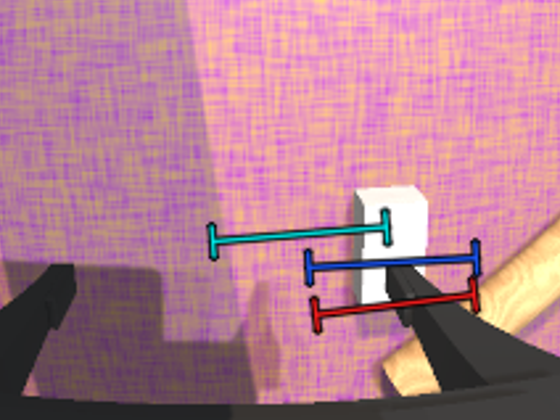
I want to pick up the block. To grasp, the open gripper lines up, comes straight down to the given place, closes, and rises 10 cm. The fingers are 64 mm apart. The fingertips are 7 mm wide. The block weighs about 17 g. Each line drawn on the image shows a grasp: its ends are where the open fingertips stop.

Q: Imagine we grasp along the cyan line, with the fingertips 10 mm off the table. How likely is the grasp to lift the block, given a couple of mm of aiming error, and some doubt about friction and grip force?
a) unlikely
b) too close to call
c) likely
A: a
